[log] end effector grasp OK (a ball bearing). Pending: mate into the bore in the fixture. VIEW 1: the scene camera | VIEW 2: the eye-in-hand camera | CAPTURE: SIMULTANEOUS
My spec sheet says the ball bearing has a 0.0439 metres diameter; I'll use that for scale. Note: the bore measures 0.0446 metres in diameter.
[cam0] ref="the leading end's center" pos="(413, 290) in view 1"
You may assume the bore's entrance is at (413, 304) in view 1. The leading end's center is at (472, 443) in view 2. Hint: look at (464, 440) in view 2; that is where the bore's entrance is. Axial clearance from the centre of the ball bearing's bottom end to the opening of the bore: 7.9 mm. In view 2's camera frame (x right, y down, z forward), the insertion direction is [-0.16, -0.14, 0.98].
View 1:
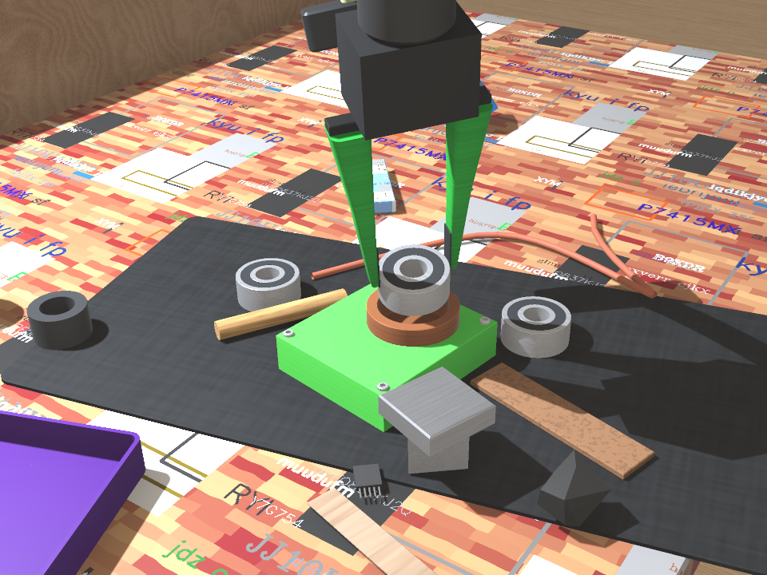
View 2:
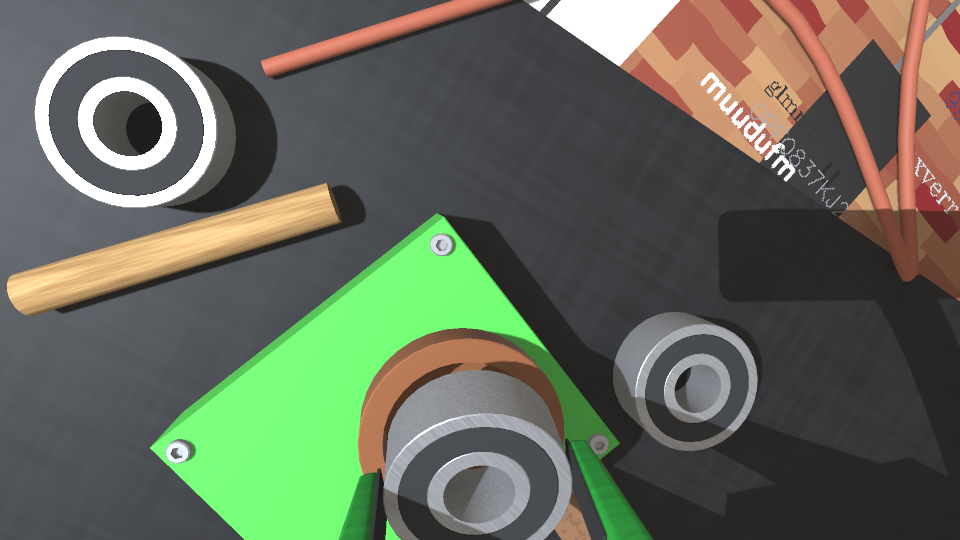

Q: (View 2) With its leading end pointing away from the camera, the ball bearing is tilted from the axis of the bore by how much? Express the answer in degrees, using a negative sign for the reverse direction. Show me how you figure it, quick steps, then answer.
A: Leading end at (472, 443)
10 mm back along its center line: (475, 469)
If it were straight, that would be at (478, 462)
The difference has a component of 6.9 px farther from the camera
At about 3.78 px/mm, that's 6.9 / 3.78 = 1.8 mm
Its rear end leans asin(1.8 / 10) = 10° that way, so its leading end points closer to the camera
Answer: -10

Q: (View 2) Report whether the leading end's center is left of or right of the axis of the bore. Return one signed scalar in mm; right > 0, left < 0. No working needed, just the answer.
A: 1.8

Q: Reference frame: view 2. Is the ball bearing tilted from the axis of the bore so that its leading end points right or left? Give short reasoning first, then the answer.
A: Leading end at (472, 443)
10 mm back along its center line: (475, 469)
If it were straight, that would be at (478, 462)
The difference has a component of 4.6 px left
At about 4.13 px/mm, that's 4.6 / 4.13 = 1.1 mm
Its rear end leans asin(1.1 / 10) = 6° that way, so its leading end points right
Answer: right

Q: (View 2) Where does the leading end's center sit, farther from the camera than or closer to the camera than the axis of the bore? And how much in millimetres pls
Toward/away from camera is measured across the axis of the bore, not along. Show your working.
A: View 2: leading end at (472, 443), bore at (464, 440)
View 1: leading end at (413, 290), bore at (413, 304)
Let g be the gap along the axis, d the offset away from view 2's camera, and s the offset to the right in view 2
s ≈ 1.8 mm
In view 2 it looks 1.4 mm out along the axis: 0.45 g + 0.9 d - 0.01 s = 1.4
In view 1 it looks 8.3 mm out along the axis: 0.85 g - 0.48 d + 0.24 s = 8.3
Solving: g = 7.9 mm, d = -2.4 mm
Answer: closer, 2.4 mm
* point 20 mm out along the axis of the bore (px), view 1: (413, 276)
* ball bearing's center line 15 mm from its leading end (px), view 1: (413, 272)
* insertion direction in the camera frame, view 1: [0.01, 0.85, 0.52]
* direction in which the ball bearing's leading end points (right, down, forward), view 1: [0.04, 0.72, 0.69]
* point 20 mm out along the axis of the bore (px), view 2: (475, 477)
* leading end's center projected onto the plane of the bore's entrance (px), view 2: (468, 430)
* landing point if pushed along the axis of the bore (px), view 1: (413, 301)

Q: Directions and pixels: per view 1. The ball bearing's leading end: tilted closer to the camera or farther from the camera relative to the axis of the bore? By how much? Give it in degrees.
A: farther, 12°

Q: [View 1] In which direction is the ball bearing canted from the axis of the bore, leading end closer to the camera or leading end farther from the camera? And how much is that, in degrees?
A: farther, 12°
